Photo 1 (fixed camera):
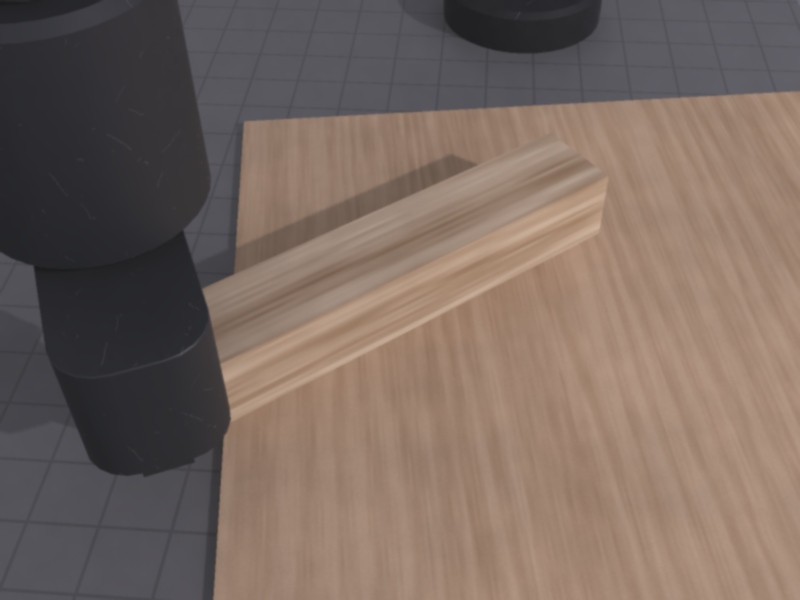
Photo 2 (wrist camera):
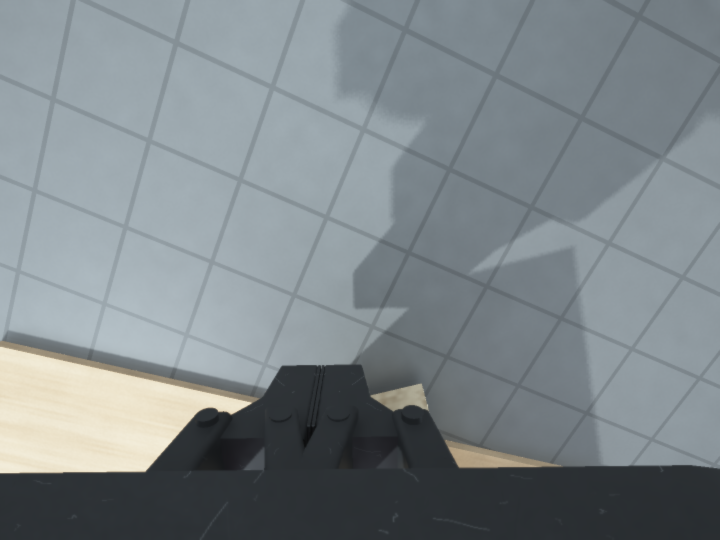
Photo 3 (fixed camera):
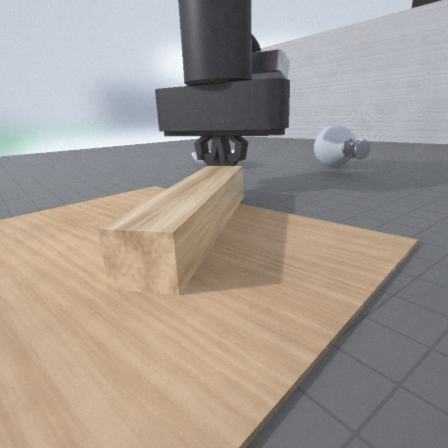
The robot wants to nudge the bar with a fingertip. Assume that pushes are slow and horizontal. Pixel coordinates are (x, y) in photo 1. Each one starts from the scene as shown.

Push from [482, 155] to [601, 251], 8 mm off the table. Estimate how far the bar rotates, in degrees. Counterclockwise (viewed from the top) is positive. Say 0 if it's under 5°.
-35

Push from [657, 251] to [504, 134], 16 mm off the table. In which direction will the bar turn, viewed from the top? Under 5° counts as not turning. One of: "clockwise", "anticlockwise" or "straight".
anticlockwise

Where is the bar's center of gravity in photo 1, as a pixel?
[400, 266]
